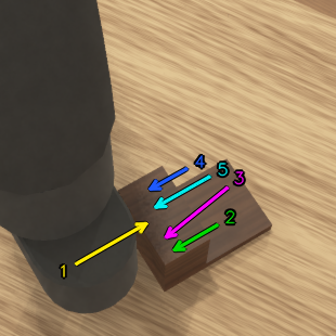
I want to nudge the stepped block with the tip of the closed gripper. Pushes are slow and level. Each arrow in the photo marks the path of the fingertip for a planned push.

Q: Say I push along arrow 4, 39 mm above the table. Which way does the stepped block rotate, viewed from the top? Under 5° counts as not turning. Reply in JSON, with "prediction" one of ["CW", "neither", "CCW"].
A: {"prediction": "CCW"}

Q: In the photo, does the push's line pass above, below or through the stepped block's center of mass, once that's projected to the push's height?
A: Above it

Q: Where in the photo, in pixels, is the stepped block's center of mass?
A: [174, 226]

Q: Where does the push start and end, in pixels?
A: From [186, 168] to [150, 189]
